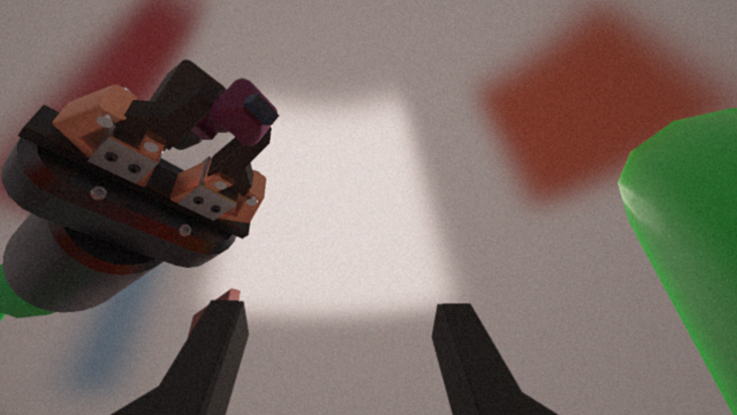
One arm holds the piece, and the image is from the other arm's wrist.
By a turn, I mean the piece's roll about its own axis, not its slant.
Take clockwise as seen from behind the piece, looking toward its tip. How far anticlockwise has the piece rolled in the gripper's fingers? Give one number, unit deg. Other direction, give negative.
+9

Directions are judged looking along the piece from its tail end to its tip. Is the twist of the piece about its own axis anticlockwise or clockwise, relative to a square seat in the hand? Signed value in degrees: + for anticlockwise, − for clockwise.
+9

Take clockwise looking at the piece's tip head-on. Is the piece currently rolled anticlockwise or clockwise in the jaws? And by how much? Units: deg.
Clockwise, 9°
